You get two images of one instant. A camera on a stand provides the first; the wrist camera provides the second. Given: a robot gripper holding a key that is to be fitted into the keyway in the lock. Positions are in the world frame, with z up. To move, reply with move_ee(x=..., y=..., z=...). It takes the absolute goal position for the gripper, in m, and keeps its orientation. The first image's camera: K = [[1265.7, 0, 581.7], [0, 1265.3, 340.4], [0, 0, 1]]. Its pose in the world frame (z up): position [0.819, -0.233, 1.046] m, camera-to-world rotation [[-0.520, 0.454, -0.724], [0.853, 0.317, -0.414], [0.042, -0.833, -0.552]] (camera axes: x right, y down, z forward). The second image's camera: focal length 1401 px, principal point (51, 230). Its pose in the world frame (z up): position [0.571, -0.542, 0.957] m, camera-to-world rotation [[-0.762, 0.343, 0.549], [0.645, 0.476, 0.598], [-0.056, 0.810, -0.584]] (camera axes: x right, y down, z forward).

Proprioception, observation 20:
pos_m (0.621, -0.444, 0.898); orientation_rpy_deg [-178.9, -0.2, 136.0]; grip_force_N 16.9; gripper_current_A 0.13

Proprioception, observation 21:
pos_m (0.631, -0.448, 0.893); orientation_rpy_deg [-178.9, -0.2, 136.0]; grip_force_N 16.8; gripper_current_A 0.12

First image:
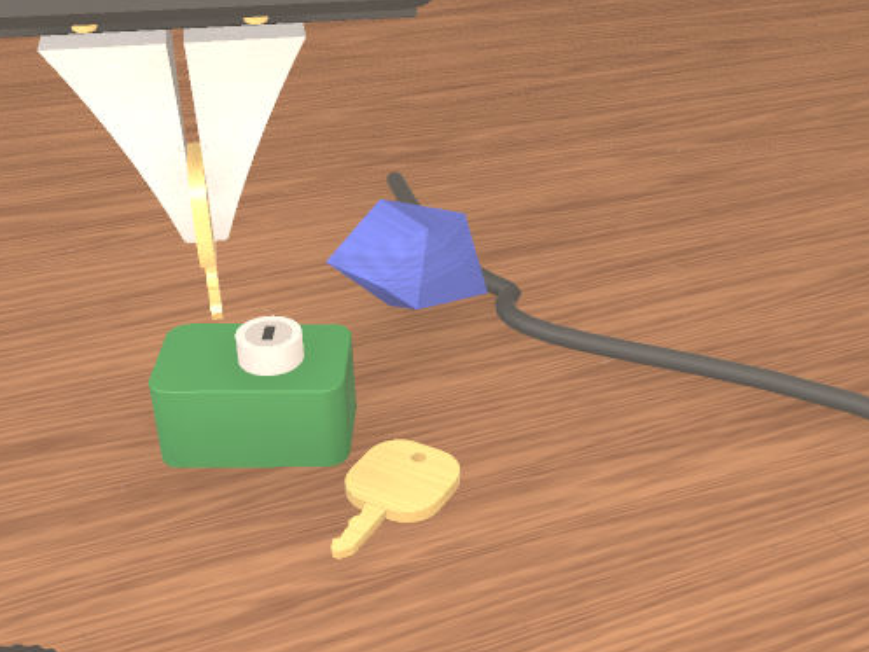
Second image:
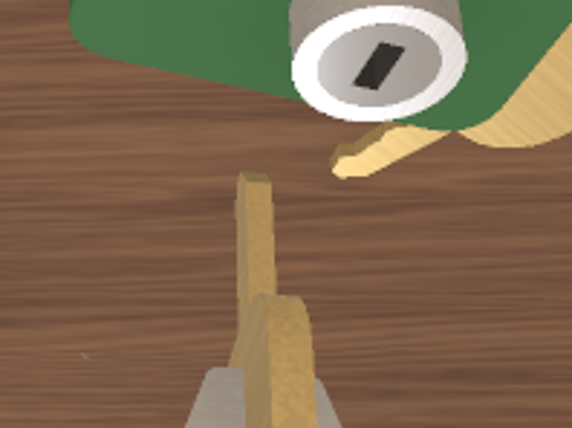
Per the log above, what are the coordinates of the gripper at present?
(0.631, -0.448, 0.893)
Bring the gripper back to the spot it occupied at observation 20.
move_ee(x=0.621, y=-0.444, z=0.898)
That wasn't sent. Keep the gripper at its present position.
move_ee(x=0.631, y=-0.448, z=0.893)
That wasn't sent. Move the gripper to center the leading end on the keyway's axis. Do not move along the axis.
move_ee(x=0.618, y=-0.444, z=0.893)
